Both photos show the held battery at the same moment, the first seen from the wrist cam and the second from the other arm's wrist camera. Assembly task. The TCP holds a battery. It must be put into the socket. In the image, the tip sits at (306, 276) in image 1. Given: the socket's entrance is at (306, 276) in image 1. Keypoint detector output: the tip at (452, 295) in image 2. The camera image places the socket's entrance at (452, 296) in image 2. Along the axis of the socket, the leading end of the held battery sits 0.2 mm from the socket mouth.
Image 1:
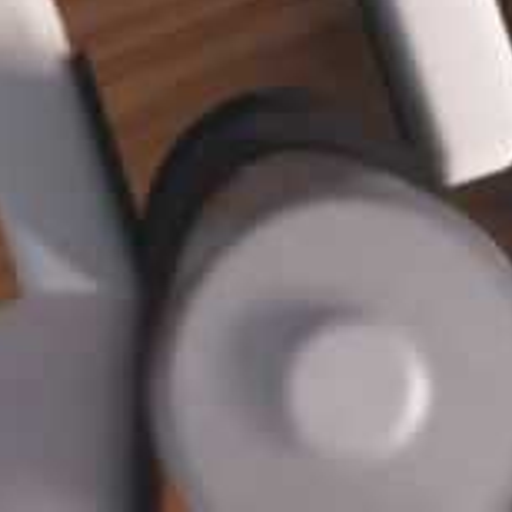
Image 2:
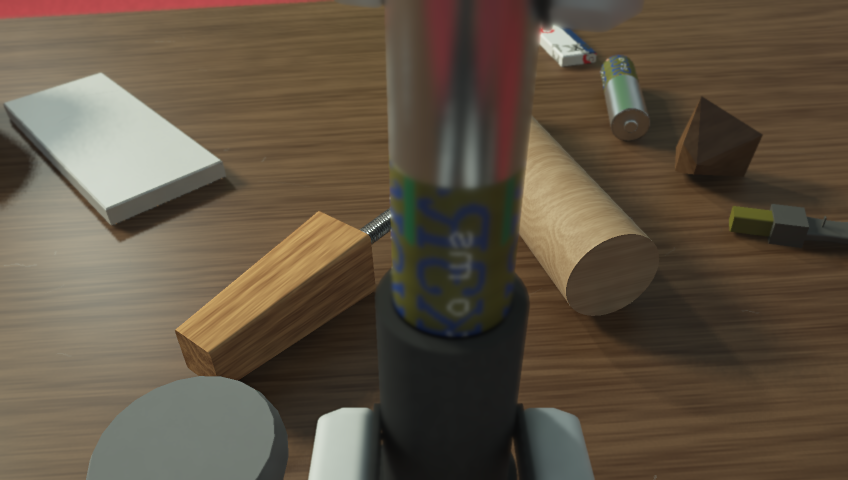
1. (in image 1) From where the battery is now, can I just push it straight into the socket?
Yes. It's lined up and straight, so guide it straight in.
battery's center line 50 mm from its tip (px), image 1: (351, 384)
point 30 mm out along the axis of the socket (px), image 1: (328, 328)
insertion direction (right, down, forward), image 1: [-0.01, 0.18, 0.98]
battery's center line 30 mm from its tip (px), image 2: (461, 62)
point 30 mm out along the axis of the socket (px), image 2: (461, 64)
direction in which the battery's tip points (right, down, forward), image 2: [0.00, 0.81, 0.59]
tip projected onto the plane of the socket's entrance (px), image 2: (452, 296)
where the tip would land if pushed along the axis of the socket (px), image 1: (306, 276)
